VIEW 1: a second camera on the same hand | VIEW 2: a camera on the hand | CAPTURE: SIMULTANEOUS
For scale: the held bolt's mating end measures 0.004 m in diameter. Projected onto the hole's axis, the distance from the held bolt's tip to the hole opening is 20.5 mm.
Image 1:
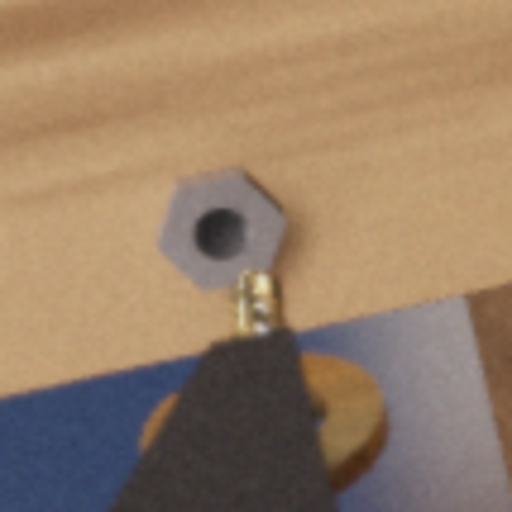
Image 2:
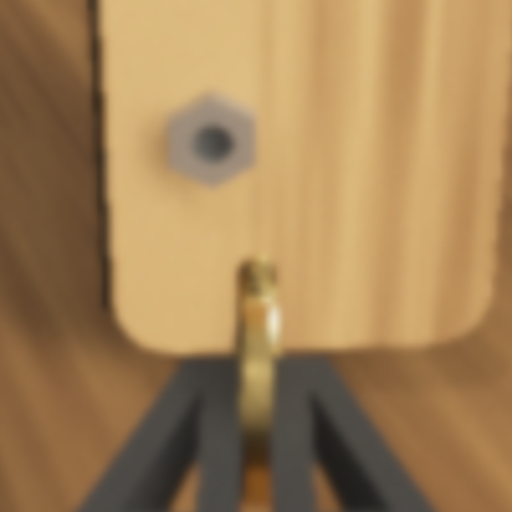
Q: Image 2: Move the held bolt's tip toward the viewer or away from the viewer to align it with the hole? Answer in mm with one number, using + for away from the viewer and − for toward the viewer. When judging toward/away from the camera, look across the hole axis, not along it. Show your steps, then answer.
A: Image 2: leading end at [255, 272], hole at [212, 144]
Image 1: leading end at [257, 292], hole at [221, 234]
Let g be the gap along the axis, d the offset away from image 2's camera, and s the offset to the right in image 2
s ≈ 3.5 mm
In image 2 it looks 12.6 mm out along the axis: 0.49 g + 0.87 d - 0.02 s = 12.6
In image 1 it looks 2.2 mm across the axis (right is positive): 0.98 d - 0.19 s = 2.2
Solving: g = 20.7 mm, d = 2.9 mm
So: -2.9
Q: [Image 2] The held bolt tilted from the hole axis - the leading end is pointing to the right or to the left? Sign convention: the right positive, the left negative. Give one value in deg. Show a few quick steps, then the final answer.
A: Leading end at [255, 272]
20 mm back along its center line: [255, 402]
If it were straight, that would be at [268, 410]
The difference has a component of 12.0 px to the left
At about 11.94 px/mm, that's 12.0 / 11.94 = 1.0 mm
Its back end leans asin(1.0 / 20) = 3° that way, so its leading end points to the right
So: 3
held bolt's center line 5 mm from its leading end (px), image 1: [259, 324]
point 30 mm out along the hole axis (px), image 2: [220, 308]
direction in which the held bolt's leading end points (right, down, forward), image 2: [0.00, -0.36, 0.93]
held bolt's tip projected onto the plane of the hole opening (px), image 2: [246, 165]
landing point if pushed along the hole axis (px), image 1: [244, 188]
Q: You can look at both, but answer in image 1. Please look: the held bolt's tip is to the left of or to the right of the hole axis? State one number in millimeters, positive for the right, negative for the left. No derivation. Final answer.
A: 2.3
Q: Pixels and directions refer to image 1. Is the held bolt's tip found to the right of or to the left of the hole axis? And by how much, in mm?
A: 2.3 mm right
